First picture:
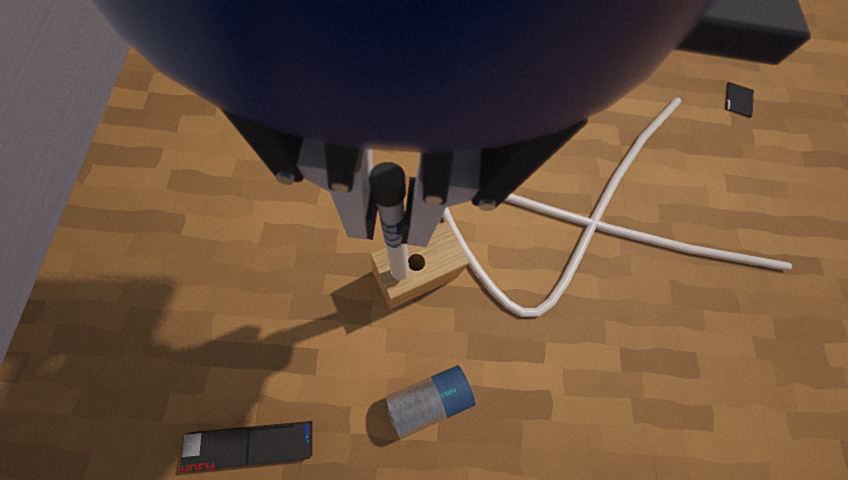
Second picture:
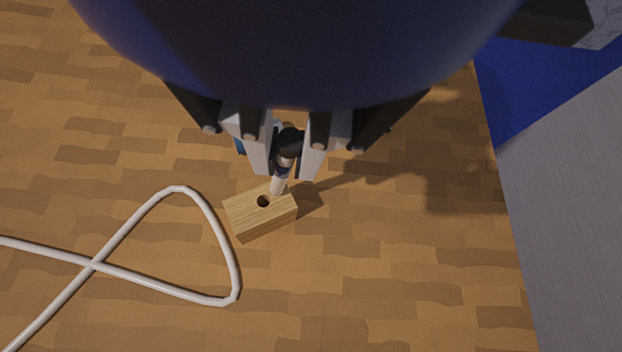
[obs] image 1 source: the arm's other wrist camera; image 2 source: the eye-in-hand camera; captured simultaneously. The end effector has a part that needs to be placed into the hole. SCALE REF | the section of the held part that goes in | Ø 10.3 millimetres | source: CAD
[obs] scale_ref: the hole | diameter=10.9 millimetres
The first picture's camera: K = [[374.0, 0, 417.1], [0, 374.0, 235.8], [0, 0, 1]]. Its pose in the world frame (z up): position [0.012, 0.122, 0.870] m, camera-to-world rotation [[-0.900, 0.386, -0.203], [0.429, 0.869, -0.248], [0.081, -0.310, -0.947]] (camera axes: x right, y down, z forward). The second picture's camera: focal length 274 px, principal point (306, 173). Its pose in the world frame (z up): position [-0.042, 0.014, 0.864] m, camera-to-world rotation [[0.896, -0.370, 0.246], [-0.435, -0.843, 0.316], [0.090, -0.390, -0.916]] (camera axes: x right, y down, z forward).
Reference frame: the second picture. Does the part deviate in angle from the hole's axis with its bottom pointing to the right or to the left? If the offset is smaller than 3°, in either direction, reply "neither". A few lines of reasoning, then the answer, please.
Bottom at (276, 189)
50 mm back along its center line: (281, 171)
If it were straight, that would be at (275, 162)
The difference has a component of 5.3 px to the right
At about 1.61 px/mm, that's 5.3 / 1.61 = 3.3 mm
Its back end leans asin(3.3 / 50) = 4° that way, so its bottom points to the left
=> Left
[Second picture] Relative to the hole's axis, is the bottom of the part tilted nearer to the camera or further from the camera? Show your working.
If it were straight, the part would be seen about 20° from end-on
It's seen about 14° from end-on
Its back end leans 20 - 14 = 6° nearer to the camera, so its bottom points further from the camera
=> Further
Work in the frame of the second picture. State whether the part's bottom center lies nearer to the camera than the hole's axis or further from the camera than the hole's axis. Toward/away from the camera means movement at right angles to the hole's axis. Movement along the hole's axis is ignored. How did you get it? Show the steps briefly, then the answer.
The second picture: bottom at (276, 189), hole at (263, 200)
The first picture: bottom at (399, 271), hole at (416, 262)
Let g be the gap along the axis, d the offset away from the second picture's camera, and s the offset to the right in the second picture
s ≈ 10.9 mm
In the second picture it looks 6.8 mm out along the axis: 0.3 g + 0.95 d - 0.08 s = 6.8
In the first picture it looks -8.1 mm out along the axis: 0.26 g - 0.88 d - 0.41 s = -8.1
Solving: g = 6.5 mm, d = 6.0 mm
=> Further
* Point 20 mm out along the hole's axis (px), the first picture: (419, 253)
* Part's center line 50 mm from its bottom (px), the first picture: (395, 236)
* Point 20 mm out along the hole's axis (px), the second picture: (261, 192)
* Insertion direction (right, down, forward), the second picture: [-0.09, 0.39, 0.92]
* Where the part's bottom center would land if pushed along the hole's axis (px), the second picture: (276, 192)
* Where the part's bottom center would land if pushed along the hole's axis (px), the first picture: (399, 274)
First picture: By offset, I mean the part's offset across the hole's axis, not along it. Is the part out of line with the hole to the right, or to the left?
left
